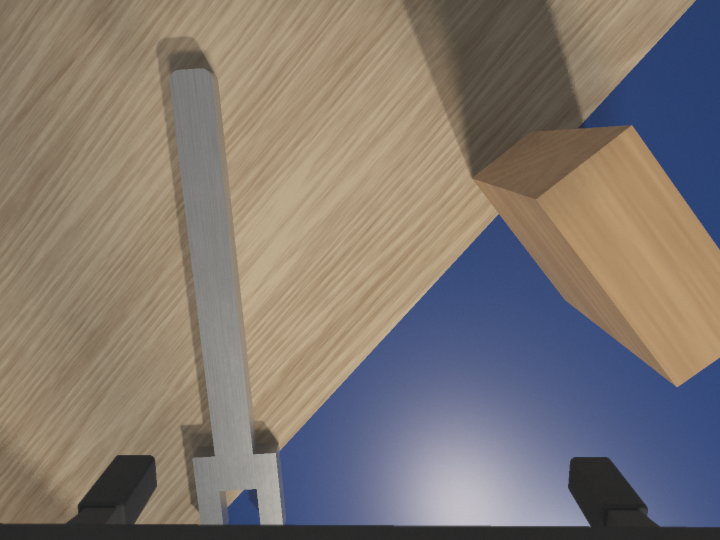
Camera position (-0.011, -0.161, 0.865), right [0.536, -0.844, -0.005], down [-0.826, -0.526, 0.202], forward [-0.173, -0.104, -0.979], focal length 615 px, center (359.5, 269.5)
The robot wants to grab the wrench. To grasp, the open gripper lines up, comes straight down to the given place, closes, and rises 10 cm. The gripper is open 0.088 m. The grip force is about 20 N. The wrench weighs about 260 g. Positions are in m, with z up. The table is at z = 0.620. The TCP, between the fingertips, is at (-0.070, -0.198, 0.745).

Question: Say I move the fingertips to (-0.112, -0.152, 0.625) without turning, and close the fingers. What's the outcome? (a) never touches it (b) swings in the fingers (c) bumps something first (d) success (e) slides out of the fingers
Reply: d

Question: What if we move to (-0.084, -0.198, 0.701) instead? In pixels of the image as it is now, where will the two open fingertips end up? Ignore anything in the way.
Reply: (183, 429) and (489, 430)
